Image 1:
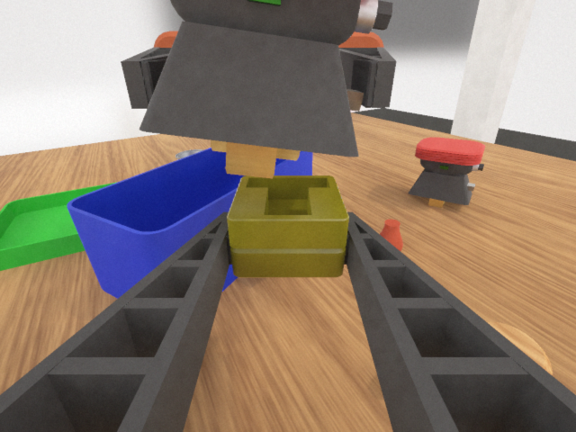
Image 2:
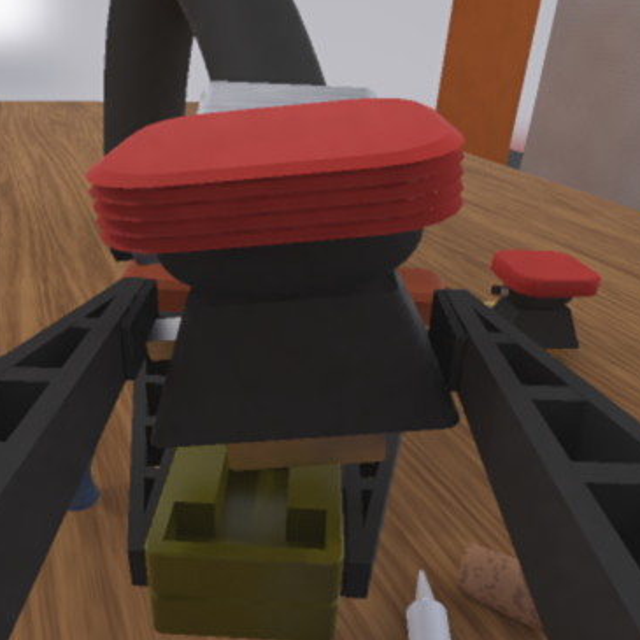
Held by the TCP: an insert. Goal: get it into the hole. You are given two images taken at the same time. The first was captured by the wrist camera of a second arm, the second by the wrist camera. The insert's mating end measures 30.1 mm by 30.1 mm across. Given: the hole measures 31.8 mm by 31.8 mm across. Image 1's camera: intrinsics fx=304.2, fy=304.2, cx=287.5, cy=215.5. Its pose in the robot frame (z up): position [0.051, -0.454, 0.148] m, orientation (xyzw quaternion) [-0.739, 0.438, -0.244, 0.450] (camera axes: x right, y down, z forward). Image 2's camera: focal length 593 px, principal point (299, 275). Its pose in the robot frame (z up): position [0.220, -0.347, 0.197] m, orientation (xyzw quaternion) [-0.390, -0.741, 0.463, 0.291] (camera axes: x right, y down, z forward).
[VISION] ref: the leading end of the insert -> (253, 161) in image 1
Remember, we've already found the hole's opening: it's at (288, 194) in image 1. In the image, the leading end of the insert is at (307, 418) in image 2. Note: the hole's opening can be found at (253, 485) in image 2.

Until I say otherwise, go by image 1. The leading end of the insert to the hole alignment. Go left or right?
right
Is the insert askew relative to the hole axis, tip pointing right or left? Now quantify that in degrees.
left, 8 degrees
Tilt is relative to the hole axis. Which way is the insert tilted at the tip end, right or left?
Left
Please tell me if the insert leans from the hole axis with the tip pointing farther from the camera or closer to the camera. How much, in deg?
closer, 1 degree
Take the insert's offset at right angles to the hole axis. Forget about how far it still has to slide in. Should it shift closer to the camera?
No
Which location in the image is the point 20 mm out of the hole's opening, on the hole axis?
(288, 138)
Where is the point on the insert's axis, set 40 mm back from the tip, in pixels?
(265, 14)
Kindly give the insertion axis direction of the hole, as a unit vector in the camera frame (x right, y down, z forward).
[0.00, 0.88, 0.48]
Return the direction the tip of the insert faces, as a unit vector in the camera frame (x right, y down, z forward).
[-0.13, 0.89, 0.45]
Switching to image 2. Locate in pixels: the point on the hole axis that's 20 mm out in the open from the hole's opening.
(253, 409)
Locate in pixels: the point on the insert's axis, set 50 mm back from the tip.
(283, 196)
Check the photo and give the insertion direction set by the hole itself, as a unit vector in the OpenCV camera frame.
[-0.04, 0.92, 0.40]
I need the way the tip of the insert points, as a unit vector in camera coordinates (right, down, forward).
[0.09, 0.90, 0.42]
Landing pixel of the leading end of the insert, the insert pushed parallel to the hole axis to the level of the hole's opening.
(305, 469)
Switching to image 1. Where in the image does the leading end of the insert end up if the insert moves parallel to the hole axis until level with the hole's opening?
(255, 200)
